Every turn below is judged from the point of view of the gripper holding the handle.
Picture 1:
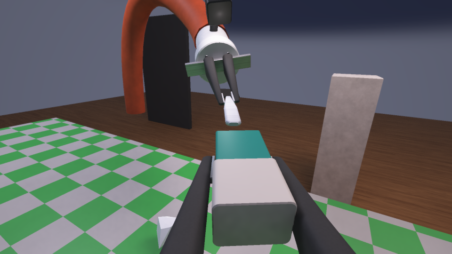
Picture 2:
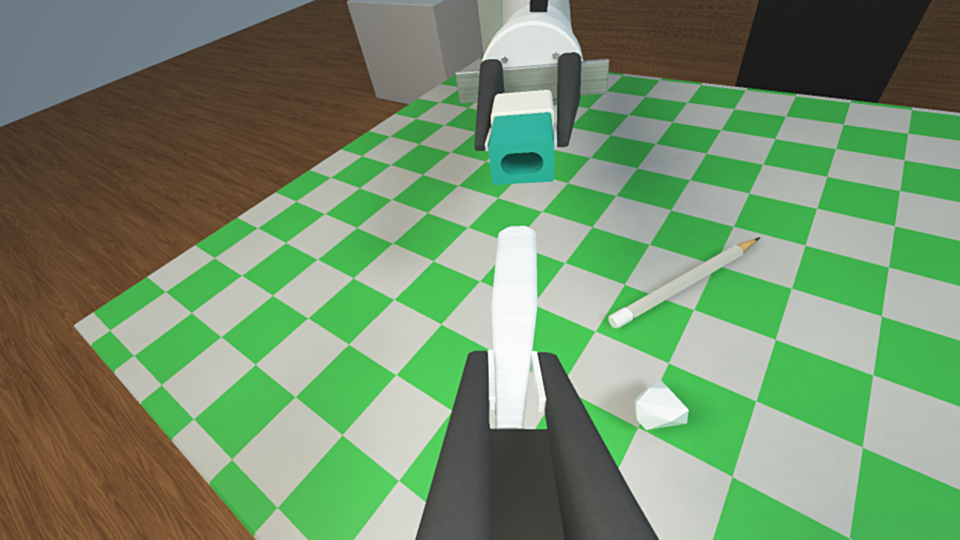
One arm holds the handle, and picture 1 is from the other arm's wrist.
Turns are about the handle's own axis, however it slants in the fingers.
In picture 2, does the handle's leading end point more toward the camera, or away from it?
away

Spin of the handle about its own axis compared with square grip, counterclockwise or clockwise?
counterclockwise

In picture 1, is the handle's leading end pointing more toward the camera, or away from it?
toward
